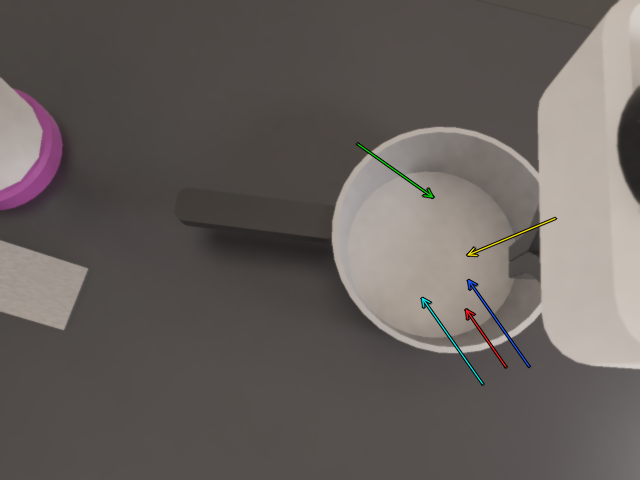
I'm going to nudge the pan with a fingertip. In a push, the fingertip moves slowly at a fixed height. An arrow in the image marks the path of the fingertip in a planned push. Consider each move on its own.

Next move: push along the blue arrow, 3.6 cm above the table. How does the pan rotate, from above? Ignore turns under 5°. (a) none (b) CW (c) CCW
a

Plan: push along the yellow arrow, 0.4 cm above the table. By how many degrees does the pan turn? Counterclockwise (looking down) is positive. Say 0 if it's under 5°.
-17

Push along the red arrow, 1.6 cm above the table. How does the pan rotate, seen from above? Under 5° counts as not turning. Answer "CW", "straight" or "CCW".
straight
